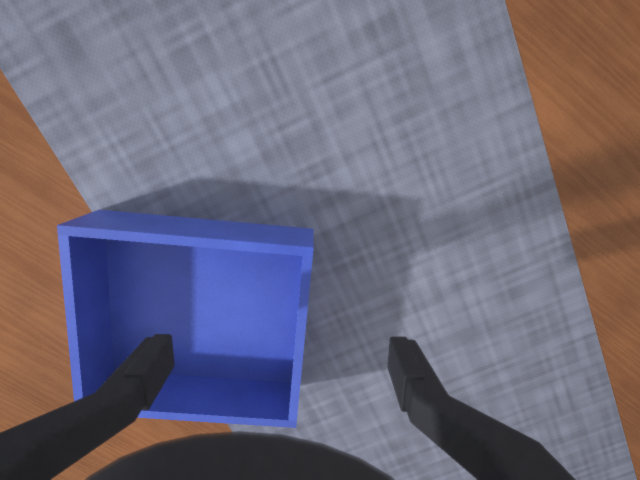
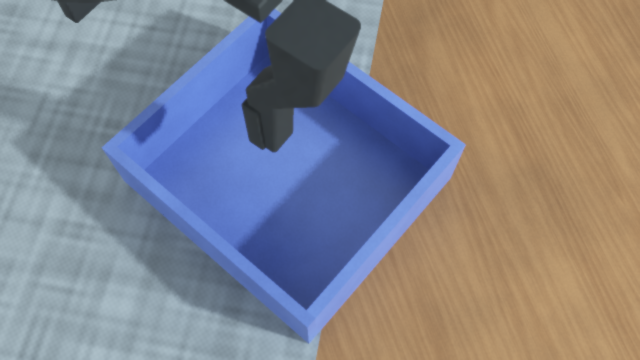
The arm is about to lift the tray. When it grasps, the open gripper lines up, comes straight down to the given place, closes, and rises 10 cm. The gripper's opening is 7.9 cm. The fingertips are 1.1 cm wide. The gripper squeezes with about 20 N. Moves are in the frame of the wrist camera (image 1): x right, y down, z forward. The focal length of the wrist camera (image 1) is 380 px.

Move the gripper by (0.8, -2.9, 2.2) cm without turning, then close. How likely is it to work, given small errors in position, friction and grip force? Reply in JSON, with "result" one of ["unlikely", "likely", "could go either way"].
{"result": "likely"}

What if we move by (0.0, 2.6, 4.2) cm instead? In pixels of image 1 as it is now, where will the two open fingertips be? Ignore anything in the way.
(207, 379) and (372, 380)

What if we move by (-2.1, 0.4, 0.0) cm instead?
(116, 360) and (331, 361)
